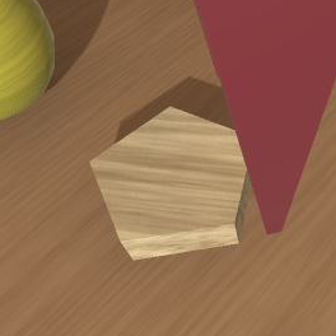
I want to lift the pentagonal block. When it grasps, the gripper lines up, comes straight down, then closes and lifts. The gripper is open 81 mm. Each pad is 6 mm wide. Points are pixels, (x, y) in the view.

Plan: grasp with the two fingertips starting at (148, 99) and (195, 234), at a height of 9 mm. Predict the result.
A finger hits the pentagonal block on the way in.
